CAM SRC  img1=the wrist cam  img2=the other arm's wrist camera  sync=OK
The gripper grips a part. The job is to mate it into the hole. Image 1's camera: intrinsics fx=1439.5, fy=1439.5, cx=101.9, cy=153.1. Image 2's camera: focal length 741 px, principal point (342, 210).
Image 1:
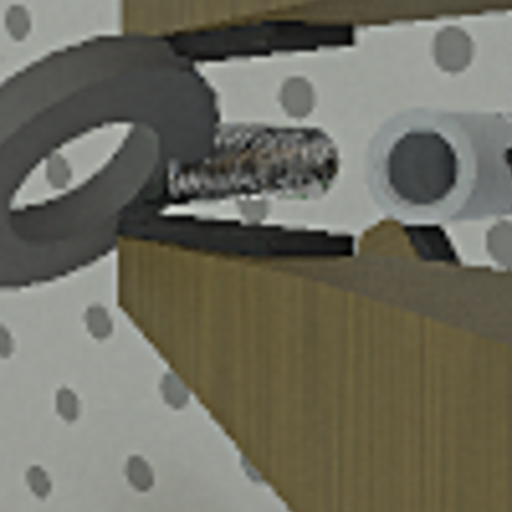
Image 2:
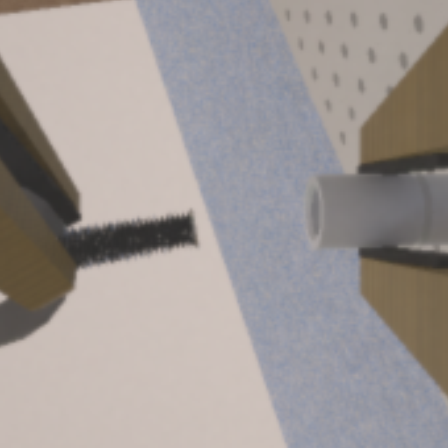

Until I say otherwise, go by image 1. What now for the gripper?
Swing the part's tail end 10° toward the camera, pivoting on its tip. Shift the part 1.0 mm down in the image and 3.3 mm toward the camera. Then guide it straight in.
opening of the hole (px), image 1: (418, 167)
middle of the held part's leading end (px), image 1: (311, 162)
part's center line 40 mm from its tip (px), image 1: (43, 166)
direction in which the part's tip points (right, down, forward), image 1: [0.71, -0.01, 0.71]
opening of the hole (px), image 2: (313, 212)
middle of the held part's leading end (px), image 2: (195, 228)
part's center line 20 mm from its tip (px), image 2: (83, 247)
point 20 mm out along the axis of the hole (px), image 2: (206, 214)
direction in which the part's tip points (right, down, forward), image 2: [0.96, -0.17, 0.21]
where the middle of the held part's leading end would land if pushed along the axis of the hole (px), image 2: (310, 225)
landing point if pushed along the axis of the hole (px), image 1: (393, 160)
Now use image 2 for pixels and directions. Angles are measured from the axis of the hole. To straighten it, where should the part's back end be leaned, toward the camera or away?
It should be leaned toward the camera.
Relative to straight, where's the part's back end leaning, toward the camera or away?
It's leaning away from the camera.
